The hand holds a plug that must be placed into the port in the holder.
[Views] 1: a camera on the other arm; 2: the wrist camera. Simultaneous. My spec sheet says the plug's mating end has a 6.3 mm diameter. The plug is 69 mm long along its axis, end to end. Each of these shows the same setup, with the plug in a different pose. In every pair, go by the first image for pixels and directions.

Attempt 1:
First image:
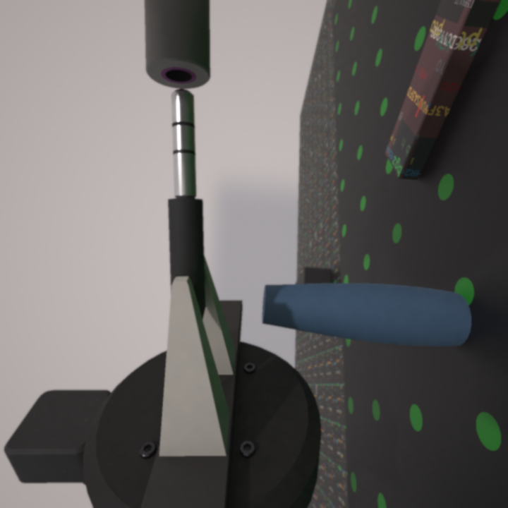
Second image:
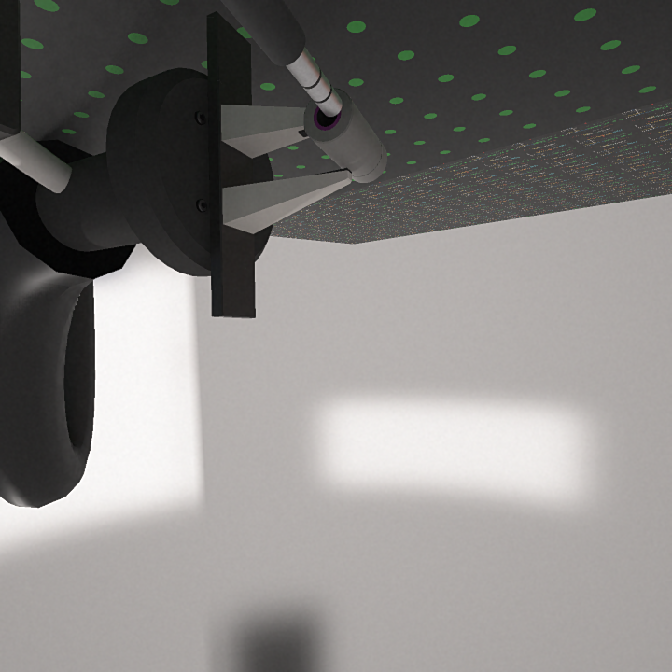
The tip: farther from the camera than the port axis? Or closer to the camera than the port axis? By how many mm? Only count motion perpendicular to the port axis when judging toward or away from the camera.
farther, 3 mm
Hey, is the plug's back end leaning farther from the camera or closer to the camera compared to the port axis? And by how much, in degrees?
farther, 1 deg
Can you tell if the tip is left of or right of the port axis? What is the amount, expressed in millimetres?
right, 1 mm
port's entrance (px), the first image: (178, 75)

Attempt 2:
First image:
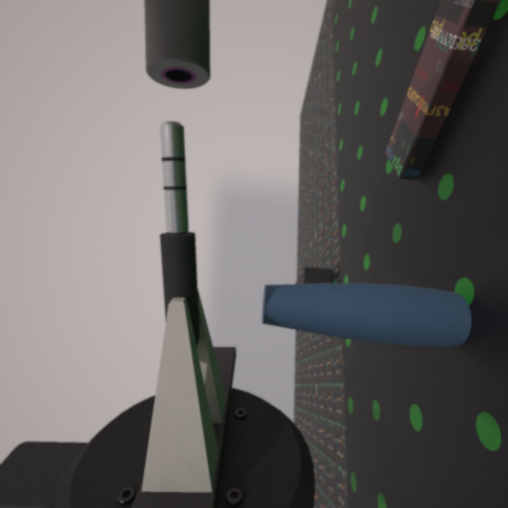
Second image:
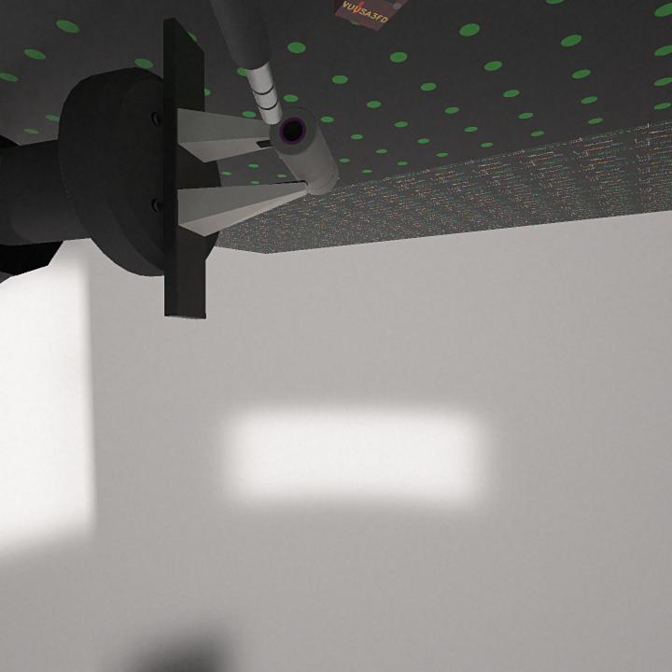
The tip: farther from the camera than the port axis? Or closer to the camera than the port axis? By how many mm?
closer, 2 mm
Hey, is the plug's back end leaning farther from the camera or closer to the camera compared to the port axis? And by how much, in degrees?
farther, 9 deg
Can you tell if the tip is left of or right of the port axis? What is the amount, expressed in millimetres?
left, 2 mm
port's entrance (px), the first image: (178, 75)
